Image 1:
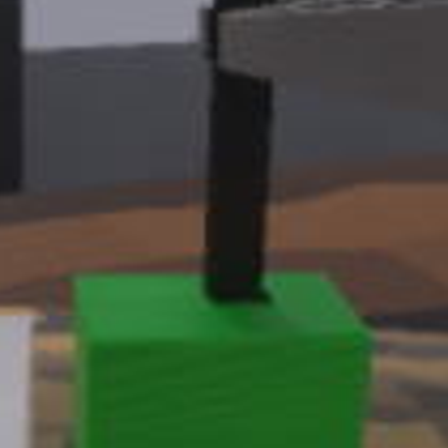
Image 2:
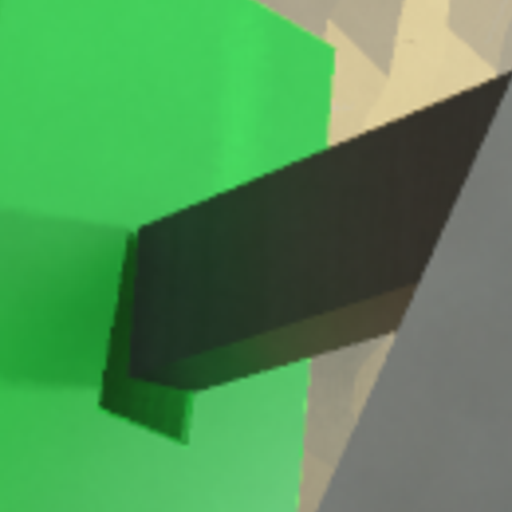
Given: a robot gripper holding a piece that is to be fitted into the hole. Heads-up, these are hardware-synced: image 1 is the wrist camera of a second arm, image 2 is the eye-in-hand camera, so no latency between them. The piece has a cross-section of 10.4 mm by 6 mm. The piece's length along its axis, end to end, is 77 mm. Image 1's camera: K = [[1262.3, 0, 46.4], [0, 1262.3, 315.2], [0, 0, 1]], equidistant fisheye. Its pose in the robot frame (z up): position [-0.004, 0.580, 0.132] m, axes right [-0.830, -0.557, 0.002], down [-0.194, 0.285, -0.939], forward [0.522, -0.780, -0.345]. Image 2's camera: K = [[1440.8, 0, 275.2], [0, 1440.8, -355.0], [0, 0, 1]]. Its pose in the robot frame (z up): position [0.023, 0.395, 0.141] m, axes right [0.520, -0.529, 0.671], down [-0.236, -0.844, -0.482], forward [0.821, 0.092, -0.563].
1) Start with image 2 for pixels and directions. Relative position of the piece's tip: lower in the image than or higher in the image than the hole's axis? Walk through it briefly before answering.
Tip at x=163, y=309, hole at x=157, y=336
Gap along the axis ≈ 0.2 mm
Pushed straight in, it lands at x=162, y=310
Its miss has a component of 23.1 px toward the top of the picture
Scale that way ≈ 14.82 px/mm
Offset = 23.1 / 14.82 = 1.6 mm
Final answer: Higher
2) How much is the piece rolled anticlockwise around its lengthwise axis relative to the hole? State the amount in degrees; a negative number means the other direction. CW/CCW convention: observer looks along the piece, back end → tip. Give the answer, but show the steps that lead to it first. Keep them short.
Across its tip, its midline runs from x=159, y=386 to x=167, y=237
Matched to the hole, that would run from x=152, y=383 to x=174, y=240
So it's rolled about 7° anticlockwise
Final answer: 7
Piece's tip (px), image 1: x=231, y=297
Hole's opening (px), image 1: x=241, y=297
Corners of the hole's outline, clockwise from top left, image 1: x=208, y=291, x=266, y=291, x=274, y=303, x=214, y=304
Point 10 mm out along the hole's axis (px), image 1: x=244, y=248
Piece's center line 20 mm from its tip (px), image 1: x=237, y=197
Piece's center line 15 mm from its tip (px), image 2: x=301, y=259
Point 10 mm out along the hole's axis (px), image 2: x=247, y=305
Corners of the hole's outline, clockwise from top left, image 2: x=131, y=237, x=207, y=273, x=184, y=439, x=101, y=406
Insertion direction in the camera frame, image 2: [-0.67, 0.48, 0.56]
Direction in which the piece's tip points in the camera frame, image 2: [-0.67, 0.49, 0.57]
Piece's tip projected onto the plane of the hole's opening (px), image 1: x=231, y=297
